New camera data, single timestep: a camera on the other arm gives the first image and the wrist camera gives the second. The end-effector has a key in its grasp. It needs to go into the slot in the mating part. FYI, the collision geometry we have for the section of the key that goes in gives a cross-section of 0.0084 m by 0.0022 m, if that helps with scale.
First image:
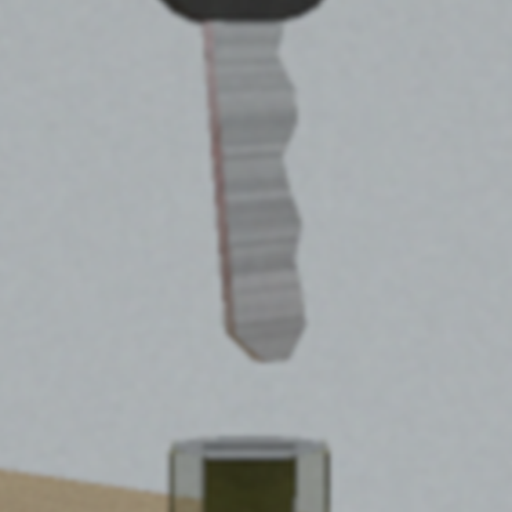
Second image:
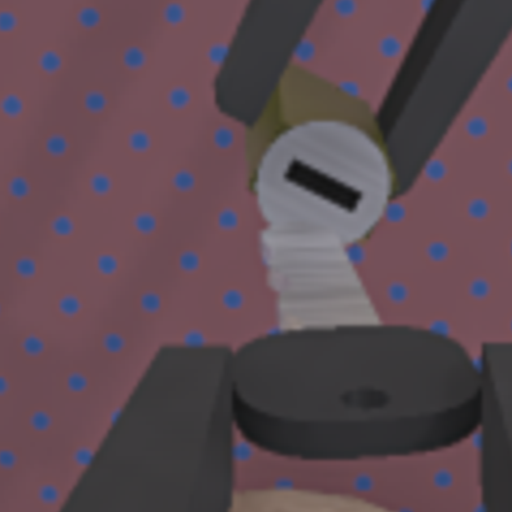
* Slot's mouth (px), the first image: (249, 446)
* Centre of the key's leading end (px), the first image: (271, 360)
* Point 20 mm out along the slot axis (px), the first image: (249, 228)
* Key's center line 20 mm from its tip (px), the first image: (256, 148)
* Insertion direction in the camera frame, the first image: [0.00, 0.99, 0.15]
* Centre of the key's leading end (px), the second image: (290, 232)
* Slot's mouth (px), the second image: (323, 185)
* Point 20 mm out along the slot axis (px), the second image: (335, 245)
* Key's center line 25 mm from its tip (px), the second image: (325, 317)
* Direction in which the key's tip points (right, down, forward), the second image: [-0.17, -0.27, 0.95]
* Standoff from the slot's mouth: 7.6 mm
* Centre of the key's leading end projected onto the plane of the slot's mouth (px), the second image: (287, 210)
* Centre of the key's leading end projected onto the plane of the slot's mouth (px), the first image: (271, 440)

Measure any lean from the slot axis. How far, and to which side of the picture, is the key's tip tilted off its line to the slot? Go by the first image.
4° to the right

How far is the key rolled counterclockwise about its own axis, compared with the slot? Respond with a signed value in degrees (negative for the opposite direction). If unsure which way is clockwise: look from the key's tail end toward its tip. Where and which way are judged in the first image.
29

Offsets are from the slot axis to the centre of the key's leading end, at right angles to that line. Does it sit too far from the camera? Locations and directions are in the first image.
Yes.

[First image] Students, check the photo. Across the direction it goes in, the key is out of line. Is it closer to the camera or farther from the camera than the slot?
Farther

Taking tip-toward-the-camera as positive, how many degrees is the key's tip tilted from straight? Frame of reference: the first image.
-2 degrees

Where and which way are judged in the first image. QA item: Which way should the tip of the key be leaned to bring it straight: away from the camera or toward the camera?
The tip should be leaned 2° toward the camera.
